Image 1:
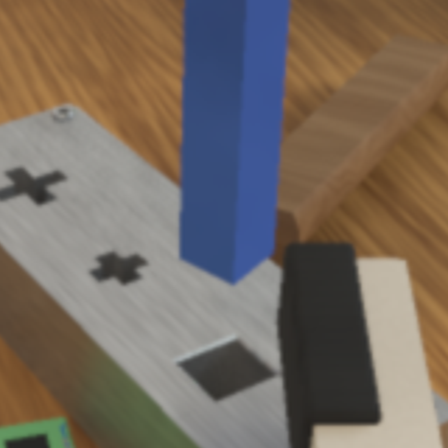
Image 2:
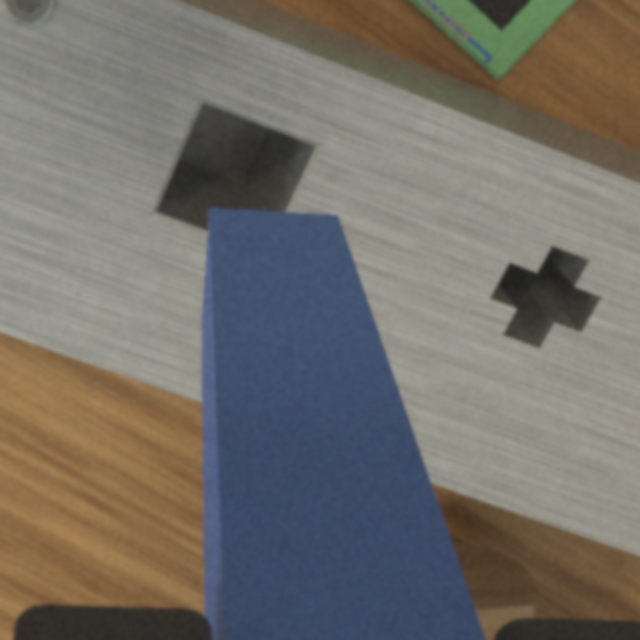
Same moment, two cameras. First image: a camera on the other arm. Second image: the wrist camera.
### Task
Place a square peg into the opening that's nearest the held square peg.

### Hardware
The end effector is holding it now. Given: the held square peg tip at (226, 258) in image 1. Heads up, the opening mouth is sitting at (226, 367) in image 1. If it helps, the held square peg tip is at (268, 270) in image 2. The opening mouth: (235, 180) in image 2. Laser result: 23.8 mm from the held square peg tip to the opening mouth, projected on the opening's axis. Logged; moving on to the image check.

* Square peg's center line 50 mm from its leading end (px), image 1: (236, 18)
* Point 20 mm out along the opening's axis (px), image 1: (225, 280)
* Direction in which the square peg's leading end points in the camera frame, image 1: [0.01, 0.83, 0.56]
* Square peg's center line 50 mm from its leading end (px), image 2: (311, 548)
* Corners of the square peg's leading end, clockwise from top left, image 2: (213, 211), (332, 217), (321, 327), (206, 320)
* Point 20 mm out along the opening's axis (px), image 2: (255, 241)
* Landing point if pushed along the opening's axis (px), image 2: (243, 193)
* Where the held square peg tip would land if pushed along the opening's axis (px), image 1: (227, 361)

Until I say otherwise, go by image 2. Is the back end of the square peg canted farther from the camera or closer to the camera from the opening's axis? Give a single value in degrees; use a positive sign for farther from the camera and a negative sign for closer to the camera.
-3

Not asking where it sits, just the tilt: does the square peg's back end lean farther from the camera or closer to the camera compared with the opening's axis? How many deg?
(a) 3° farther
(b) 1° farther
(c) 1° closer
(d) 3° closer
d

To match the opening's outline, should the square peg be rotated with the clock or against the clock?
with

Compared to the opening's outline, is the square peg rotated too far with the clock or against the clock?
against

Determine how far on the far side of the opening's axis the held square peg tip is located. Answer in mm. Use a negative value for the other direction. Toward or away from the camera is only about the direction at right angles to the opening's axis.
1.8

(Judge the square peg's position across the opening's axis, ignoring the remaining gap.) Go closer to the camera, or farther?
Closer.

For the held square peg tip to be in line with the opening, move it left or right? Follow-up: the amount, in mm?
Left, 0.3 mm

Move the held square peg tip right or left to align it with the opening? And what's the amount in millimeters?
Left, 0.3 mm

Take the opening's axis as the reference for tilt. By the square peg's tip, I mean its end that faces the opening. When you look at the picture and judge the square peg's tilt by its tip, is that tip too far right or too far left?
The tip is too far right.

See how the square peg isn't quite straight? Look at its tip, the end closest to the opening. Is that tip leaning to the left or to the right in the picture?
Right

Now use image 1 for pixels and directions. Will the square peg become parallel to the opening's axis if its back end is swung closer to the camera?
No

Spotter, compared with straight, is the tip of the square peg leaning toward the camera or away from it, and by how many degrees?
Away from the camera, 4°

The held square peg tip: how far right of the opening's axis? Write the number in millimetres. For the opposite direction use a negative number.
0.2
